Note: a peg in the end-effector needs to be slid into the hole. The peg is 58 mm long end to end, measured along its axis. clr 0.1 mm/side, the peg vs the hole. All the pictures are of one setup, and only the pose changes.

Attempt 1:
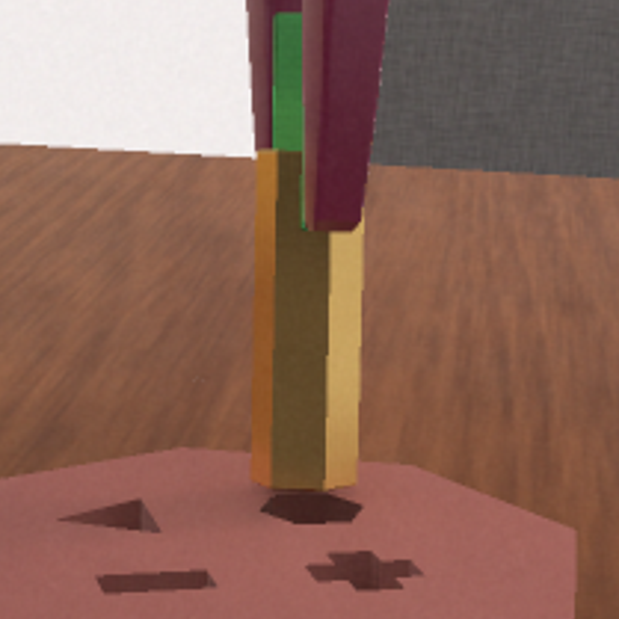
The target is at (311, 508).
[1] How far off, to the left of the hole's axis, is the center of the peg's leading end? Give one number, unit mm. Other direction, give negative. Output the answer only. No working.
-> 2
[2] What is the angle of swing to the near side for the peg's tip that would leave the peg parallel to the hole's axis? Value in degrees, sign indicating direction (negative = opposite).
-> -9

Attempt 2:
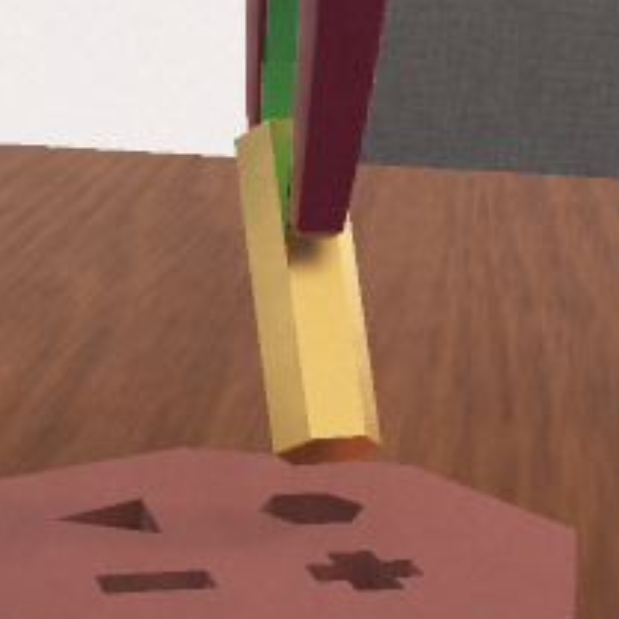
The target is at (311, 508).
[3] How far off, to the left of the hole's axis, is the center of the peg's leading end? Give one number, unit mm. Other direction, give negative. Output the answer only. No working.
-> -2
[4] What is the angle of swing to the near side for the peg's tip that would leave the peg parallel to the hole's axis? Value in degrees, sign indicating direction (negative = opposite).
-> -31

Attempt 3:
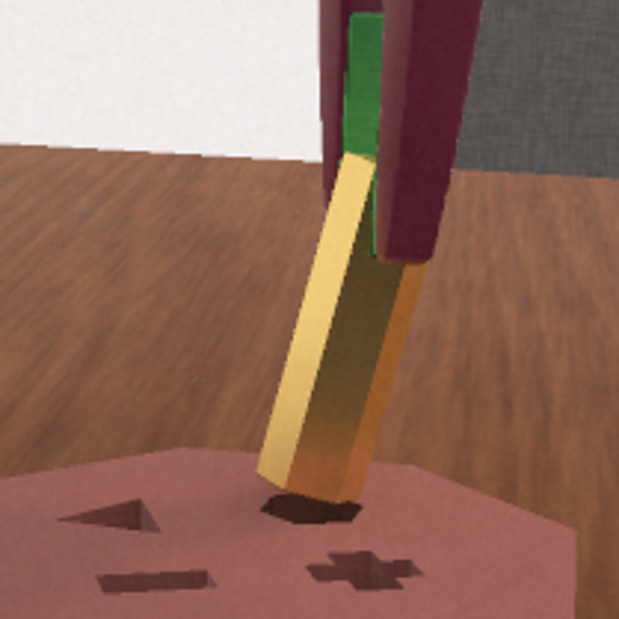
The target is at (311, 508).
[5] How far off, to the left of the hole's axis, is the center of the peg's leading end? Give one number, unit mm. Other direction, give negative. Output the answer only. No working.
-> 1
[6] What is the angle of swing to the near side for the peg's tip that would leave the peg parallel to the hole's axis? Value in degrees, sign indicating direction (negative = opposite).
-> -5

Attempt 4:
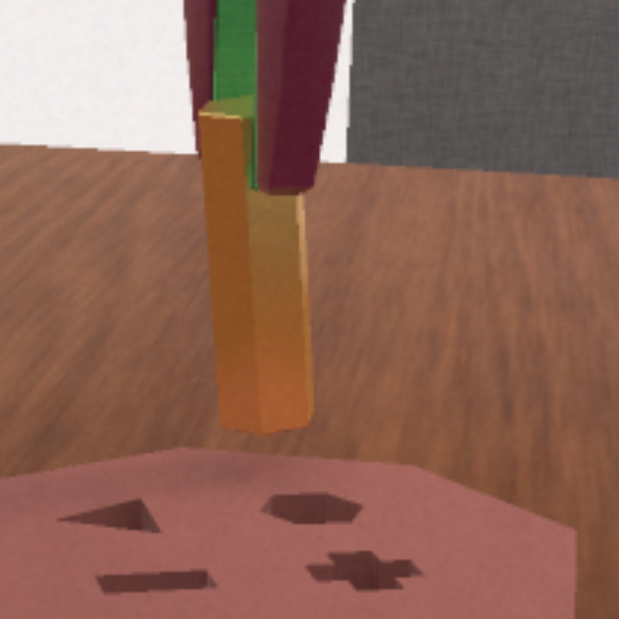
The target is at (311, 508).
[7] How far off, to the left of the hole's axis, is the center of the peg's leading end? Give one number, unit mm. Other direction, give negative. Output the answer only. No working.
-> 9
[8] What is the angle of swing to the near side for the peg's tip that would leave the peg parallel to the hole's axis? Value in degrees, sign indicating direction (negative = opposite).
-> 4
